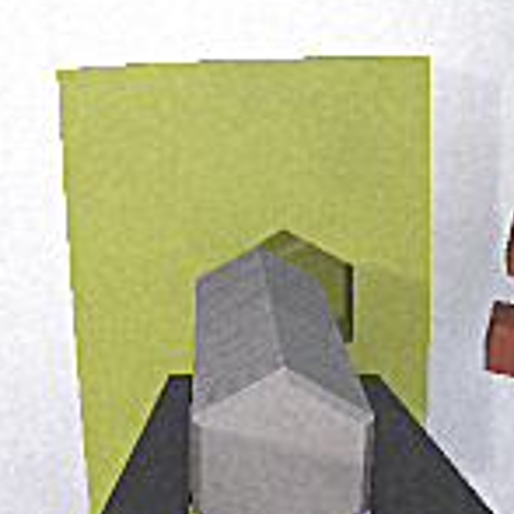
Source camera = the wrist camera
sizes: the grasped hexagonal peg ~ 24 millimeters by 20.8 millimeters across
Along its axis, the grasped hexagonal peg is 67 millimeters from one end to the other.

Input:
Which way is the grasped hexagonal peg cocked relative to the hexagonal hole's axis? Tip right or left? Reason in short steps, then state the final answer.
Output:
Tip at (256, 310)
50 mm back along its center line: (273, 416)
If it were straight, that would be at (253, 404)
The difference has a component of 20.4 px right
At about 7.79 px/mm, that's 20.4 / 7.79 = 2.6 mm
Its tail end leans asin(2.6 / 50) = 3° that way, so its tip points left
Answer: left
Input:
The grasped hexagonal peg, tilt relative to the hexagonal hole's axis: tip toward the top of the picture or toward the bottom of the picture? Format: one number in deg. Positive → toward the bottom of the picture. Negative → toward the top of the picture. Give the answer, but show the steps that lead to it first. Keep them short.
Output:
Tip at (256, 310)
50 mm back along its center line: (273, 416)
If it were straight, that would be at (253, 404)
The difference has a component of 11.1 px toward the bottom of the picture
At about 7.35 px/mm, that's 11.1 / 7.35 = 1.5 mm
Its tail end leans asin(1.5 / 50) = 2° that way, so its tip points toward the top of the picture
Answer: -2
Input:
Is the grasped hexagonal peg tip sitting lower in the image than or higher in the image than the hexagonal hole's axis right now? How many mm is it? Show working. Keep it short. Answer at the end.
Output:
Tip at (256, 310), hexagonal hole at (285, 305)
Gap along the axis ≈ 6.4 mm
Pushed straight in, it lands at (257, 301)
Its miss has a component of 3.0 px toward the top of the picture
Scale that way ≈ 5.41 px/mm
Offset = 3.0 / 5.41 = 0.6 mm
Answer: higher, 0.6 mm
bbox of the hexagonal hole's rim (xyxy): [217, 233, 352, 374]
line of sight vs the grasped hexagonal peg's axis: 16°
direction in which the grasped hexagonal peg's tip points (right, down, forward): [0.00, -0.34, 0.94]
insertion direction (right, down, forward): [0.05, -0.31, 0.95]
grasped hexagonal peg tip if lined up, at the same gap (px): (286, 313)
